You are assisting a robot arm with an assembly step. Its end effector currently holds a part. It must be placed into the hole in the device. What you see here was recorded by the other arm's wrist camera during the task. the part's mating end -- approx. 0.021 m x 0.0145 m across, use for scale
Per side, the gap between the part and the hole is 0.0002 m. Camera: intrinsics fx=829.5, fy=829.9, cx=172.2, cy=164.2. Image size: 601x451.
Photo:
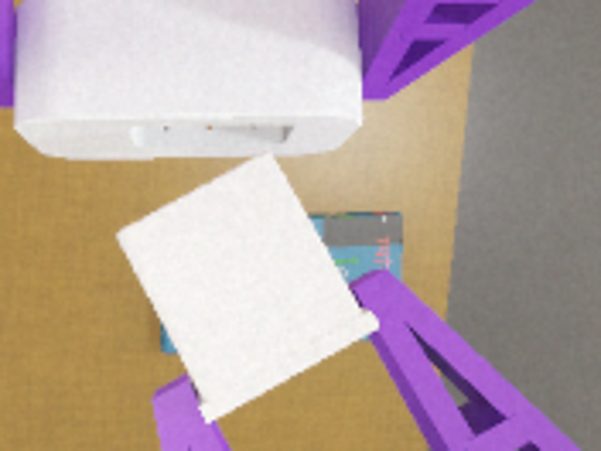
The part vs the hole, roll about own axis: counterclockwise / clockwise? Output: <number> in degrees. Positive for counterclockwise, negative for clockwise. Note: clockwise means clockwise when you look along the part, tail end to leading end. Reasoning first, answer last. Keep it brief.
Across its leading end, its midline runs from (120, 236) to (265, 156)
Matched to the hole, that would run from (120, 236) to (265, 157)
So it's rolled about 1° counterclockwise
Answer: 1

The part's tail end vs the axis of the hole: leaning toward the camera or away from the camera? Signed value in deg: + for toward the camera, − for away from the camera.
-1

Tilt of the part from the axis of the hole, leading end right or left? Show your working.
Leading end at (193, 196)
20 mm back along its center line: (271, 338)
If it were straight, that would be at (196, 358)
The difference has a component of 75.8 px right
At about 8.15 px/mm, that's 75.8 / 8.15 = 9.3 mm
Its tail end leans asin(9.3 / 20) = 28° that way, so its leading end points left
Answer: Left
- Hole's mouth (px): (210, 136)
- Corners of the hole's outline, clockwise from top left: (127, 126), (296, 123), (283, 144), (135, 147)
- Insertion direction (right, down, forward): [-0.01, -0.99, 0.15]
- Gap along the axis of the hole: 8.8 mm
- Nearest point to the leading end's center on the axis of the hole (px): (211, 201)
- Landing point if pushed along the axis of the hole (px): (191, 128)
